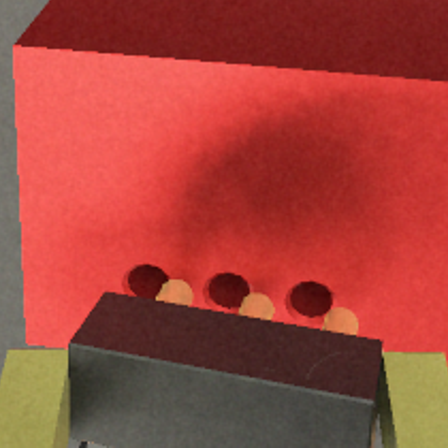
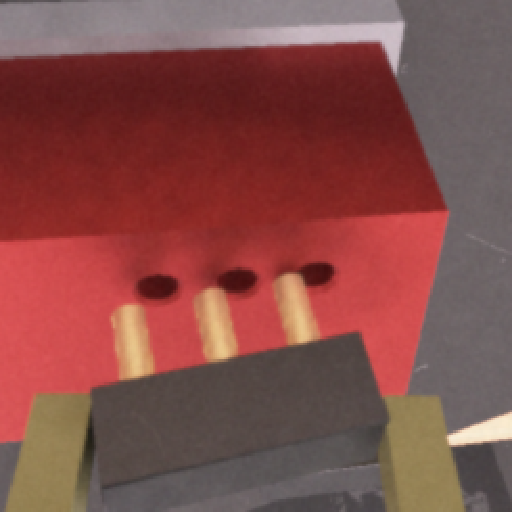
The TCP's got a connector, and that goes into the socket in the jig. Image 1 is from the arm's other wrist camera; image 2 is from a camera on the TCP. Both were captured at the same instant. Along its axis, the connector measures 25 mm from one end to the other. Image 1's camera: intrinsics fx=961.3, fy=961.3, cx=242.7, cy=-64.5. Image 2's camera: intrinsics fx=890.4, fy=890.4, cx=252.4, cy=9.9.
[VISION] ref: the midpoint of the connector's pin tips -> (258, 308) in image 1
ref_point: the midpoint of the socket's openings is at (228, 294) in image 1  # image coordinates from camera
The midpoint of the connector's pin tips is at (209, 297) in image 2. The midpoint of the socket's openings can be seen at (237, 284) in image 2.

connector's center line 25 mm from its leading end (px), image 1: (213, 421)
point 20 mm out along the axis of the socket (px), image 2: (254, 408)
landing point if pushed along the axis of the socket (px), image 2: (208, 286)
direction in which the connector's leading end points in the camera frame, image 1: [0.23, -0.16, 0.96]
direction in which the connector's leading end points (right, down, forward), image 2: [-0.24, -0.68, 0.70]
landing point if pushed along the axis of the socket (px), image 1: (259, 298)
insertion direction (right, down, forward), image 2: [-0.12, -0.58, 0.81]
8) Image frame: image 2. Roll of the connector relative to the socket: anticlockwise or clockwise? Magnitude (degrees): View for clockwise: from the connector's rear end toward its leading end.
anticlockwise, 0.7°
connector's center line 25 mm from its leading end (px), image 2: (248, 472)
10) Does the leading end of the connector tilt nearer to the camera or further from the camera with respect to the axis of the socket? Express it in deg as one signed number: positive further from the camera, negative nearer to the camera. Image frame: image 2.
-8.9
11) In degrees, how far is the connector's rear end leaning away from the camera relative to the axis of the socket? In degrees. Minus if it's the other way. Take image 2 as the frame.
8.9
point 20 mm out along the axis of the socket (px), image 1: (208, 400)
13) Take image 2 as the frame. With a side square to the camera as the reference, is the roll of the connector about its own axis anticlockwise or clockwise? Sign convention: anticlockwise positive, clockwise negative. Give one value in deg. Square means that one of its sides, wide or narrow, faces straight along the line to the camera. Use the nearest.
-7.2
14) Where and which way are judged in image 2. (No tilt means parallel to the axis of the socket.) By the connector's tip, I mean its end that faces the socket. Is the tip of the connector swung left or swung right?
It's swung left.
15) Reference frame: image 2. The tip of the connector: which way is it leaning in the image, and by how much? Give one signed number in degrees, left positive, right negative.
6.2°
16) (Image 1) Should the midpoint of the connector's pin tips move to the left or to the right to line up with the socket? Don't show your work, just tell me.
left
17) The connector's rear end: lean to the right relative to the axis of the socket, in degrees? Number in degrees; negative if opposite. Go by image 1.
-7.8
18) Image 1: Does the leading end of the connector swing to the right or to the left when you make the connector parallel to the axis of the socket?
left
